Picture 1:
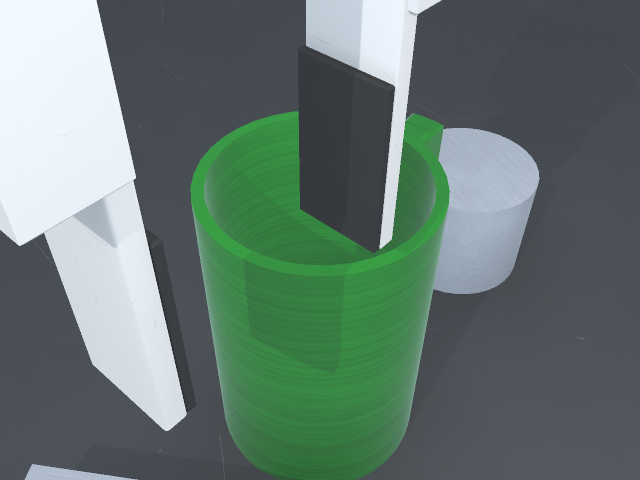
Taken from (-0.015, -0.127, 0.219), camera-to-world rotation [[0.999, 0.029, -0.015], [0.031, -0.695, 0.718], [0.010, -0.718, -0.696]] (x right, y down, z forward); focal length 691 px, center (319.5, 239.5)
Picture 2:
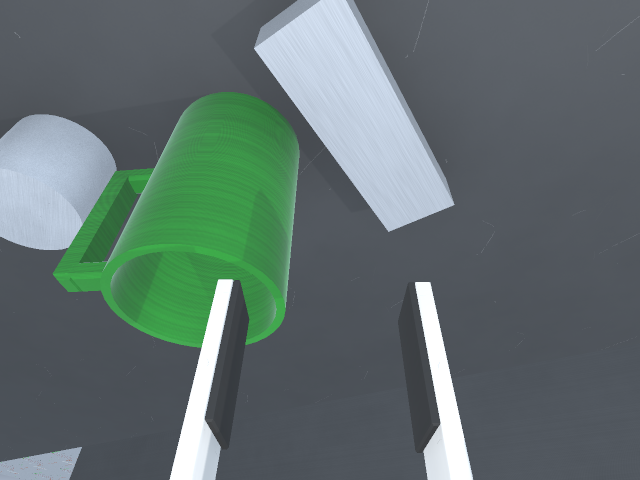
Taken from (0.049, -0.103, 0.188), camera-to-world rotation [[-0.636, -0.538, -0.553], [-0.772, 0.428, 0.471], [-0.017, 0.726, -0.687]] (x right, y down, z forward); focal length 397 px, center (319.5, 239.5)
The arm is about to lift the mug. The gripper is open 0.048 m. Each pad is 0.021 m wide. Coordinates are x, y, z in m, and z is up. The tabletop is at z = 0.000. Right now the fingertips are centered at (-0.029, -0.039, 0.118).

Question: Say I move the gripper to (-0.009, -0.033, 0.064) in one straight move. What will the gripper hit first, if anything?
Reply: The mug

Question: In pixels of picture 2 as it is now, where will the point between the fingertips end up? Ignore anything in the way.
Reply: (279, 162)

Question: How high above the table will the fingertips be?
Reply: 0.064 m

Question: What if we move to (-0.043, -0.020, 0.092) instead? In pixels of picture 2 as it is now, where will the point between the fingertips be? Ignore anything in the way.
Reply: (309, 278)

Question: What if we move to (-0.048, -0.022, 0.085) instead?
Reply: (320, 268)

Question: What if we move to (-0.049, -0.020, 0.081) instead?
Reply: (320, 263)

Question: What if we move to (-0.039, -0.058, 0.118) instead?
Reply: (395, 294)
